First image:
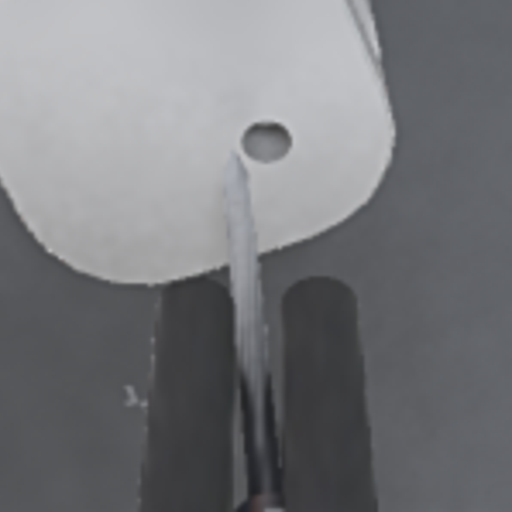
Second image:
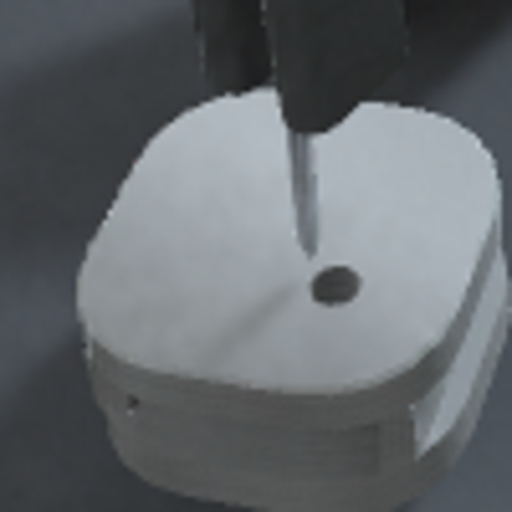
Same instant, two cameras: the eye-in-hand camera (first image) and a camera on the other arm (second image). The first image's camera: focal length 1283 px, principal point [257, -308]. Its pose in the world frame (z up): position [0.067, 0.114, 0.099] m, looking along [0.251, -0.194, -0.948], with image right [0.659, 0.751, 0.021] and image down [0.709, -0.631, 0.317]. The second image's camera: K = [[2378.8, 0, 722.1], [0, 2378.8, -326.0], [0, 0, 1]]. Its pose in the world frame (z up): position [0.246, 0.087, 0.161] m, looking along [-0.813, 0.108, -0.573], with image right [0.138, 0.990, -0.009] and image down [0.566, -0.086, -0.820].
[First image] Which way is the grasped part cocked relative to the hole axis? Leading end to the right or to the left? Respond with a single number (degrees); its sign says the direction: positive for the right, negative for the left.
-3
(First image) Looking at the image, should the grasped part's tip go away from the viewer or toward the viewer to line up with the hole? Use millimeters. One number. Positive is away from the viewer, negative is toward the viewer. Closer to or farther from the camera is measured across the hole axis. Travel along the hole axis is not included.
+0.3
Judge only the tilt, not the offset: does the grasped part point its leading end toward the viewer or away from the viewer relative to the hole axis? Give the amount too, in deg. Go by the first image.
0 deg
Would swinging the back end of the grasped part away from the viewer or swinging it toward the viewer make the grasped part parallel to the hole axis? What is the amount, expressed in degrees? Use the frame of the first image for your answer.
0 deg
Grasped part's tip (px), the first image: [233, 150]
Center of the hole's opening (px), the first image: [266, 142]
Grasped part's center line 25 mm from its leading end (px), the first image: [259, 427]
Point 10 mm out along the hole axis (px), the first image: [270, 234]
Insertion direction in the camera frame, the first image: [-0.02, -0.32, 0.95]
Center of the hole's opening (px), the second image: [335, 285]
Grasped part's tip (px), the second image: [310, 259]
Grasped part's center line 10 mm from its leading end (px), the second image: [302, 172]
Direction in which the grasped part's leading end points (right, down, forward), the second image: [-0.04, 0.80, 0.60]
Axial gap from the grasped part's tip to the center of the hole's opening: 1.2 mm
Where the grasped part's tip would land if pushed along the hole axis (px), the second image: [312, 269]
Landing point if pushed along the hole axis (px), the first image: [233, 139]
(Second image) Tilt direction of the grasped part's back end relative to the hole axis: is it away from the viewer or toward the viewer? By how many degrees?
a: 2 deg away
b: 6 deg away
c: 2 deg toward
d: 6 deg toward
c
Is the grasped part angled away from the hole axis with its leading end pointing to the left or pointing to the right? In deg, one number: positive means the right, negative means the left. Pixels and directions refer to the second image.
-2
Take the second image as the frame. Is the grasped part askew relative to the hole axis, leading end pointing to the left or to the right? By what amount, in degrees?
Left, 2 deg
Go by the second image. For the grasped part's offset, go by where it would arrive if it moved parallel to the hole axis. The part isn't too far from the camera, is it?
Yes, it is.
